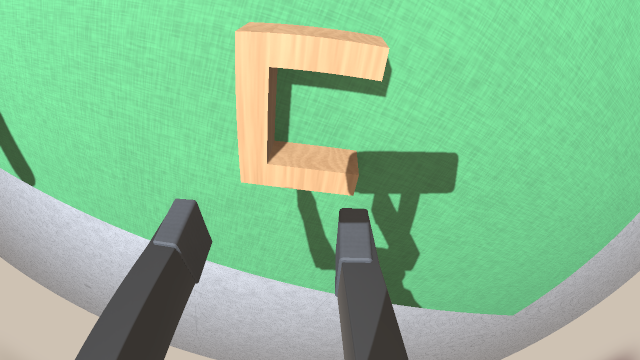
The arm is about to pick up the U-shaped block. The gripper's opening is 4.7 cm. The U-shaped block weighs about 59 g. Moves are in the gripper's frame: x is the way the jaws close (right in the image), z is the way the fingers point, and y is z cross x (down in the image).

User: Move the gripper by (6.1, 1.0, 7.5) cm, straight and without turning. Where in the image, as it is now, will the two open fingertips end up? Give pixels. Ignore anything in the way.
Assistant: (361, 138) and (440, 143)

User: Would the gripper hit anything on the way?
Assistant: No

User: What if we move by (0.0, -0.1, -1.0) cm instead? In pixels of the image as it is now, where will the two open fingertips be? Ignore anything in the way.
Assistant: (196, 241) and (337, 252)

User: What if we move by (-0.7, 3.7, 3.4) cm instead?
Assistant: (232, 218) and (320, 223)

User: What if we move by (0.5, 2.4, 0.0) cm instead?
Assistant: (231, 261) and (345, 268)

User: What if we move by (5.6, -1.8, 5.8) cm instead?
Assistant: (359, 106) and (454, 114)

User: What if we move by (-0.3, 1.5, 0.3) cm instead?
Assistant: (211, 239) and (327, 247)

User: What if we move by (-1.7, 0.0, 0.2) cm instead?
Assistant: (167, 215) and (286, 224)
